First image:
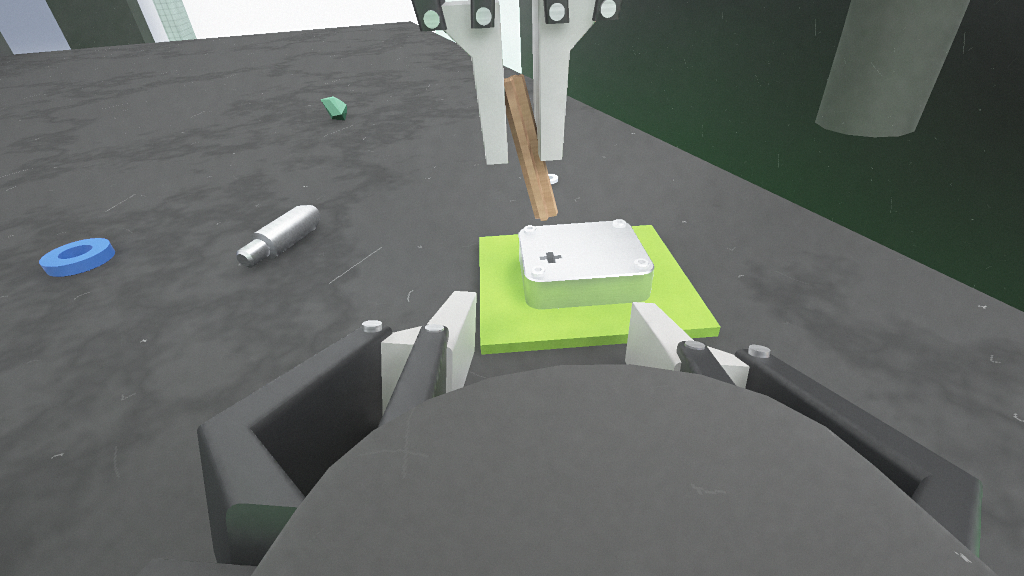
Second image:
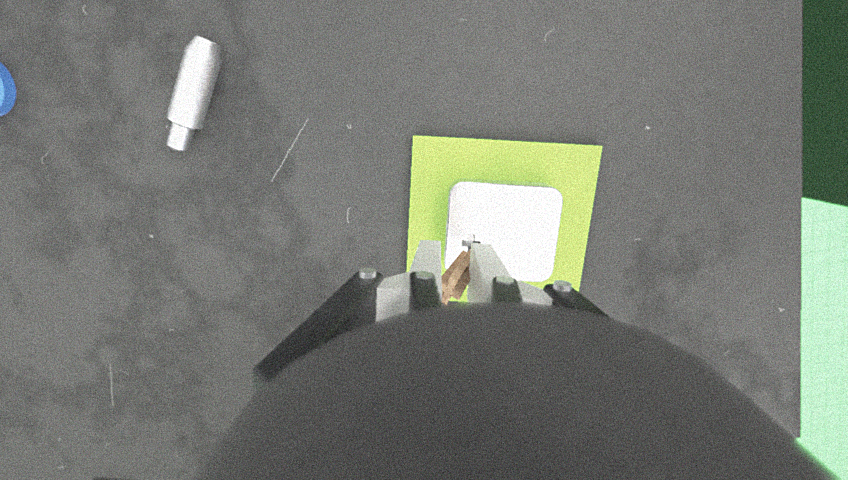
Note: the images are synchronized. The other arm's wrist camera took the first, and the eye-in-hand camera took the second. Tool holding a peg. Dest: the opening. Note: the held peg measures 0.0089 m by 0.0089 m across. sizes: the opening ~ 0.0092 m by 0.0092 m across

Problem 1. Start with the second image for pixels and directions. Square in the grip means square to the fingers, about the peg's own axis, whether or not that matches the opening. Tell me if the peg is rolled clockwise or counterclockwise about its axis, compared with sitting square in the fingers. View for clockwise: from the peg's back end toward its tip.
clockwise

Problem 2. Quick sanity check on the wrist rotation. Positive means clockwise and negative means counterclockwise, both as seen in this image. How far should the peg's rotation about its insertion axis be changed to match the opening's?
-19.2°

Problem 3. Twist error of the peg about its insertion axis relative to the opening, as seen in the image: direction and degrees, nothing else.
clockwise 19.2°

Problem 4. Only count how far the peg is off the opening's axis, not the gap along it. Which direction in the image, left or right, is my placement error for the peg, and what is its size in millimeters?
Left, 1.6 mm

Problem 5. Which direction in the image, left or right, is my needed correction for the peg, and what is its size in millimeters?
Right, 1.6 mm

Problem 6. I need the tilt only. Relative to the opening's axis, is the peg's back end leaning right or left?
left

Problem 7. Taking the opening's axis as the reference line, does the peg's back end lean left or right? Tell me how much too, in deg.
left, 10.6°

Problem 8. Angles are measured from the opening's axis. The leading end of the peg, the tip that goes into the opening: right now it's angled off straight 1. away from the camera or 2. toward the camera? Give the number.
1
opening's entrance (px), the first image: (550, 257)
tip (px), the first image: (546, 216)
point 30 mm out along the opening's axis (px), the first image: (550, 189)
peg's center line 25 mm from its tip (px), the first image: (530, 155)
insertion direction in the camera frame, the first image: [0.05, 0.82, 0.57]
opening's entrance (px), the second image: (471, 244)
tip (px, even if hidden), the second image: (471, 256)
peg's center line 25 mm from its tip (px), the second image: (461, 270)
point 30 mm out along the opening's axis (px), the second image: (477, 264)
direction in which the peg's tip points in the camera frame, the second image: [0.26, -0.16, 0.95]
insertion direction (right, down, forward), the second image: [0.04, -0.26, 0.97]
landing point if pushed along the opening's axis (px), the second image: (467, 244)
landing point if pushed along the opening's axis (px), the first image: (547, 257)
